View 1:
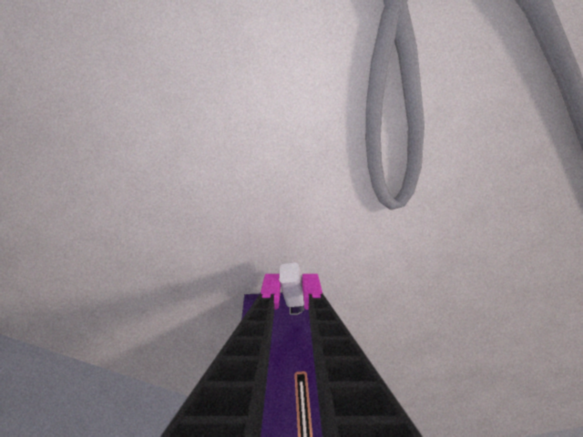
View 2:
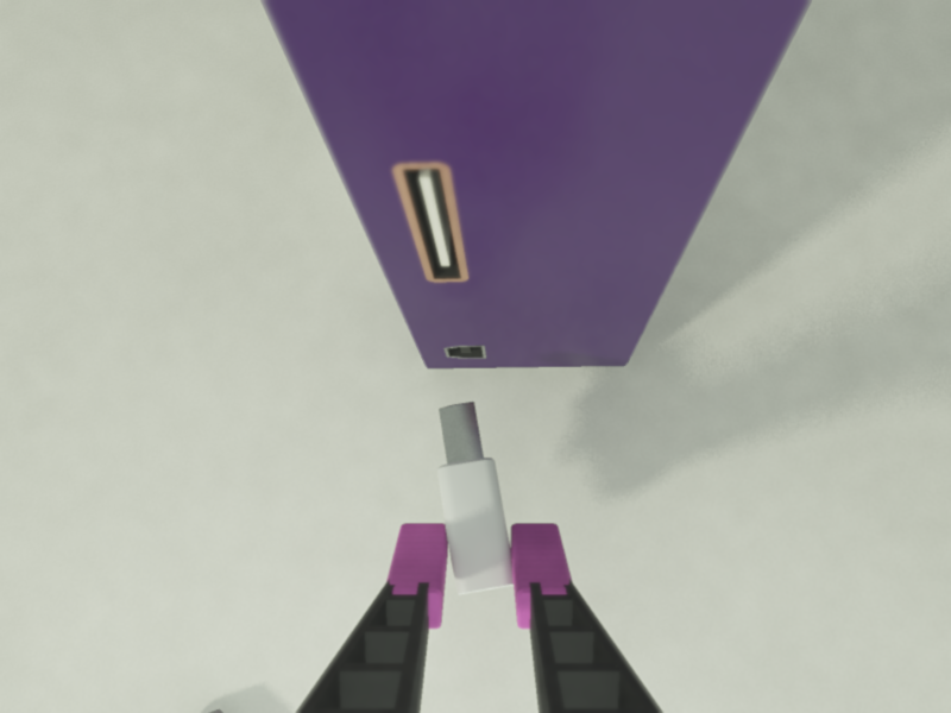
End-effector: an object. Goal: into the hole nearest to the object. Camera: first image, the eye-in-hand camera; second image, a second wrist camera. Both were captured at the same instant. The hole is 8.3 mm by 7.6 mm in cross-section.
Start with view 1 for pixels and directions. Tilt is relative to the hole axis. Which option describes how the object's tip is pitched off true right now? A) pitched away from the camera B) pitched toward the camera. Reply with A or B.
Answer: A

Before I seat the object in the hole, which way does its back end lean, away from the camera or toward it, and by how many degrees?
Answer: Toward the camera, by 2 degrees.

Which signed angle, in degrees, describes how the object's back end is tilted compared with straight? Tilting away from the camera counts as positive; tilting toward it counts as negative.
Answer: -2°

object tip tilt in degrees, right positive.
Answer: 9

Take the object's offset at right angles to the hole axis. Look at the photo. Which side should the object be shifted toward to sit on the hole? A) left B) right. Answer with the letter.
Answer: A

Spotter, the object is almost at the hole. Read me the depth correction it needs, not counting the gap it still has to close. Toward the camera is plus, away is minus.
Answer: -8.5 mm

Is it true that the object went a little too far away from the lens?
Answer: No

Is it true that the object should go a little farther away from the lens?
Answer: Yes
